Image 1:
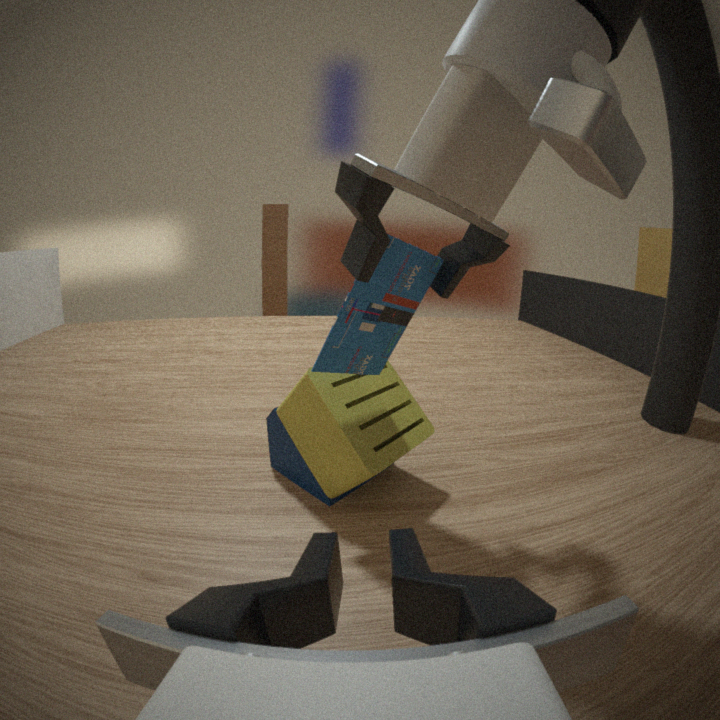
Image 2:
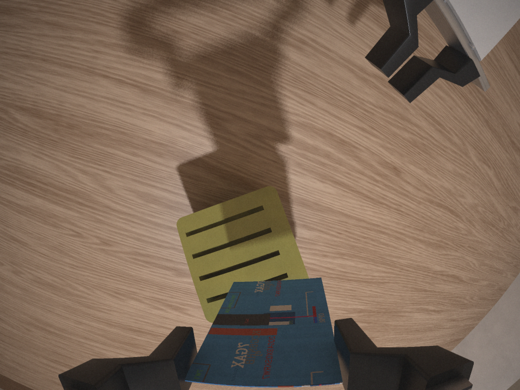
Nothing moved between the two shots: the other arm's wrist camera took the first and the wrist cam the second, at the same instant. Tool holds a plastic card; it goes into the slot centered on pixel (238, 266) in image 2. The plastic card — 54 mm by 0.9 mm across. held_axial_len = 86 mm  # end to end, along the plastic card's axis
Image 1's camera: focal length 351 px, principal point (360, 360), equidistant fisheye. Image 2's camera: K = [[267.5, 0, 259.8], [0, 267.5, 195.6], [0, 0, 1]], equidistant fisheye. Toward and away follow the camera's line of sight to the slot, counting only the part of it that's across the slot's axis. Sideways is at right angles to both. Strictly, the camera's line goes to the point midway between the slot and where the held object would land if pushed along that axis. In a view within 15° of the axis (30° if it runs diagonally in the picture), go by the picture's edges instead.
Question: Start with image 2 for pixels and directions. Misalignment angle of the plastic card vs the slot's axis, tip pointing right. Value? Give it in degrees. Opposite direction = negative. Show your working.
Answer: Tip at (276, 281)
50 mm back along its center line: (269, 328)
If it were straight, that would be at (275, 291)
The difference has a component of 5.4 px left
At about 2.32 px/mm, that's 5.4 / 2.32 = 2.3 mm
Its tail end leans asin(2.3 / 50) = 3° that way, so its tip points right
Answer: +3
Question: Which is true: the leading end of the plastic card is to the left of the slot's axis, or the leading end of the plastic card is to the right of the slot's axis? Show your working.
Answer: Tip at (276, 281), slot at (238, 266)
Gap along the axis ≈ 9.8 mm
Pushed straight in, it lands at (277, 279)
Its miss has a component of 38.7 px right
Scale that way ≈ 1.54 px/mm
Offset = 38.7 / 1.54 = 25.1 mm
Answer: right
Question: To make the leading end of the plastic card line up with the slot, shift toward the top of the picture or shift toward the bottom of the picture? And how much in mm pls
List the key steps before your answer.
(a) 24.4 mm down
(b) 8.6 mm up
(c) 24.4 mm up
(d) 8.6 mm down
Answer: Tip at (276, 281), slot at (238, 266)
Gap along the axis ≈ 9.8 mm
Pushed straight in, it lands at (277, 279)
Its miss has a component of 13.0 px toward the bottom of the picture
Scale that way ≈ 1.52 px/mm
Offset = 13.0 / 1.52 = 8.6 mm
Answer: b
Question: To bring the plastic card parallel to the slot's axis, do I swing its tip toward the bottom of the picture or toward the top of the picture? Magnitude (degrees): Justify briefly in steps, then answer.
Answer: Tip at (276, 281)
50 mm back along its center line: (269, 328)
If it were straight, that would be at (275, 291)
The difference has a component of 38.4 px toward the bottom of the picture
At about 2.21 px/mm, that's 38.4 / 2.21 = 17.4 mm
Its tail end leans asin(17.4 / 50) = 20° that way, so its tip points toward the top of the picture
Answer: 20 deg down
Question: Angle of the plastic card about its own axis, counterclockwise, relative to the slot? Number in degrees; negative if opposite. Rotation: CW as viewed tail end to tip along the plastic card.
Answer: -16
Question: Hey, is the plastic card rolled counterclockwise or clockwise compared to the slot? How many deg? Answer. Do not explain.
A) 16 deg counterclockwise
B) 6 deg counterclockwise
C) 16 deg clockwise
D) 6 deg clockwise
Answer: C
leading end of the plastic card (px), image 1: (347, 373)
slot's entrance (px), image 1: (374, 393)
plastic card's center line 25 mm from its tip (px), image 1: (365, 339)
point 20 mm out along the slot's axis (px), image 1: (392, 378)
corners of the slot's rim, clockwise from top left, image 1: (344, 404), (397, 381), (400, 384), (347, 408)
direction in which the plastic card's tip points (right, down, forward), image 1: [-0.43, 0.81, 0.40]
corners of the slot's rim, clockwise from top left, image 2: (198, 276), (278, 250), (280, 254), (200, 281)
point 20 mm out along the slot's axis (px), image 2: (233, 267)
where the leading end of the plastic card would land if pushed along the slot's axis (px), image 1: (339, 381)
